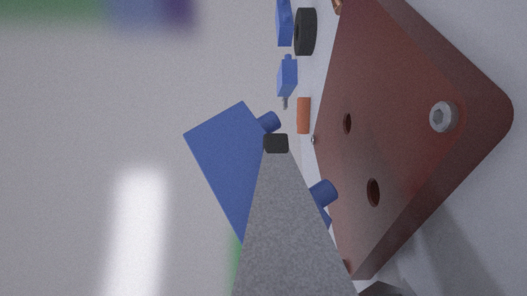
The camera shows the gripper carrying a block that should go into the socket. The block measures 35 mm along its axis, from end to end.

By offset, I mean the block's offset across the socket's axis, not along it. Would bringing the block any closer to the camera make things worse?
Yes
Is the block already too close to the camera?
Yes
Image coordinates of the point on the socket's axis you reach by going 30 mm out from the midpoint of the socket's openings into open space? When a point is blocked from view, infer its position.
(280,154)
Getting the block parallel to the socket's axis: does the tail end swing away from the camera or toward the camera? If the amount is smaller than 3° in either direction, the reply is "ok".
Away
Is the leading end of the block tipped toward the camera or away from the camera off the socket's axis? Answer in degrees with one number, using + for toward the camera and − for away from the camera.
-6
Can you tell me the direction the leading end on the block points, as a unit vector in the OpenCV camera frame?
[0.85, -0.51, 0.14]
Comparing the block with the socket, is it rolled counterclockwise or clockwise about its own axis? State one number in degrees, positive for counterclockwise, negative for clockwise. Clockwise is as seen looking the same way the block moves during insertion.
-12
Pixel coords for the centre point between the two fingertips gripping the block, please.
(272,160)
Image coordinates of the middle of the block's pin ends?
(302,150)
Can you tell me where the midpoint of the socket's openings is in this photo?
(358,153)
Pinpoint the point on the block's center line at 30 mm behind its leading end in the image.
(232,193)
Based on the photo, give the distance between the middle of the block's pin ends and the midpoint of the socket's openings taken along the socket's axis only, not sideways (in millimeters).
22.0 mm
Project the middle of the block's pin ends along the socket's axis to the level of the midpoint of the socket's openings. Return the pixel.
(360,149)
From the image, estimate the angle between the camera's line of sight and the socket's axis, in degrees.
68°
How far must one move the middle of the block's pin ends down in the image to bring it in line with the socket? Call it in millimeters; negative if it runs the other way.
1.5
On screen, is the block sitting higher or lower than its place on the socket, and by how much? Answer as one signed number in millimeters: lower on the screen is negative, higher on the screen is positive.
+1.5 mm
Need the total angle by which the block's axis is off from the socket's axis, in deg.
31°
